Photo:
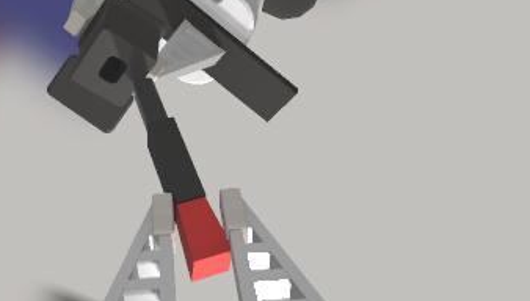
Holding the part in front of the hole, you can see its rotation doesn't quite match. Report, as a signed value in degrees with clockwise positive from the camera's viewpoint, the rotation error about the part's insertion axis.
-35.7 degrees
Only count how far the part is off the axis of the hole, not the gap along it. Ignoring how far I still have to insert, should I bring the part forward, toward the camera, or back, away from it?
I should bring it forward.
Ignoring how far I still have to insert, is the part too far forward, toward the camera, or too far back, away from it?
It's too far back.
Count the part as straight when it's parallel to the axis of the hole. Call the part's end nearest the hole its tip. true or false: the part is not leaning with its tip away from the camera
true
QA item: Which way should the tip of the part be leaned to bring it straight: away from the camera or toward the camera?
The tip should be leaned 10.3° away from the camera.
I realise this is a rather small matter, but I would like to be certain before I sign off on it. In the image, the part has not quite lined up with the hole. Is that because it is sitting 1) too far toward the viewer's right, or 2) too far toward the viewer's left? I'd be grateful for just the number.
1
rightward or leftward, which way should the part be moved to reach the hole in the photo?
leftward
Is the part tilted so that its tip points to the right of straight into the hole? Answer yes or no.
no
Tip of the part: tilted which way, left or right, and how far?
23.0° to the left
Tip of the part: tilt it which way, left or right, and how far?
23.0° to the right
